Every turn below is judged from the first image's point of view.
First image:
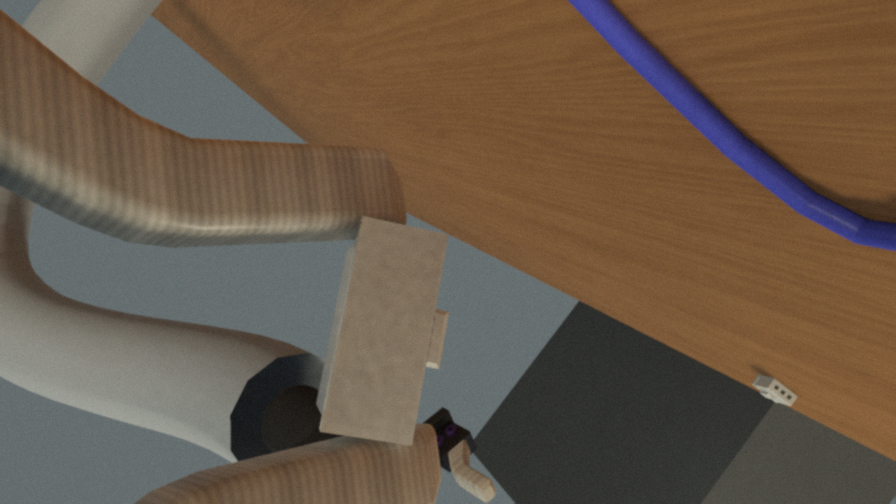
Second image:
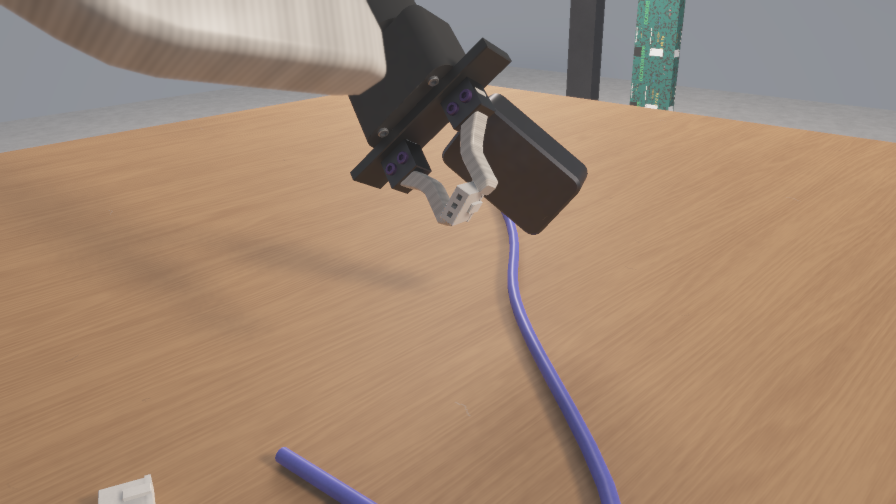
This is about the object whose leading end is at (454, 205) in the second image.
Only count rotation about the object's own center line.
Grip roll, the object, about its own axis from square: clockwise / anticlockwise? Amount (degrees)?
clockwise, 18°
